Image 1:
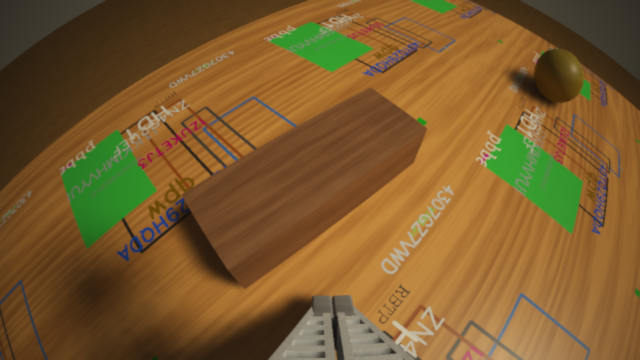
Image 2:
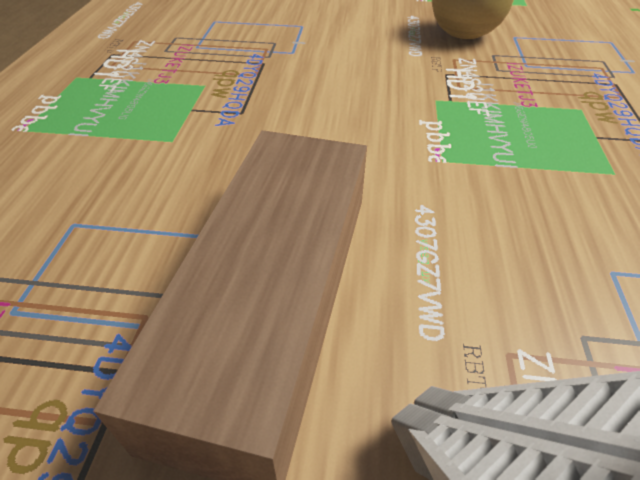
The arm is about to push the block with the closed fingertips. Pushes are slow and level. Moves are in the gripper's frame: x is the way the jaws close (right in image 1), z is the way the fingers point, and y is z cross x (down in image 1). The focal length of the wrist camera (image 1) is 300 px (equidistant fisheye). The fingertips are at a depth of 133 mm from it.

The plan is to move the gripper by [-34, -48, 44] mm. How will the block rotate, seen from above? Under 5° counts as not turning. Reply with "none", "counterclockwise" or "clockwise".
clockwise

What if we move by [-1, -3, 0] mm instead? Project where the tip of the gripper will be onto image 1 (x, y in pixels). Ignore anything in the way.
[329, 306]

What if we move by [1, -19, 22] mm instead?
[331, 259]

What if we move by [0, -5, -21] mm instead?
[334, 329]
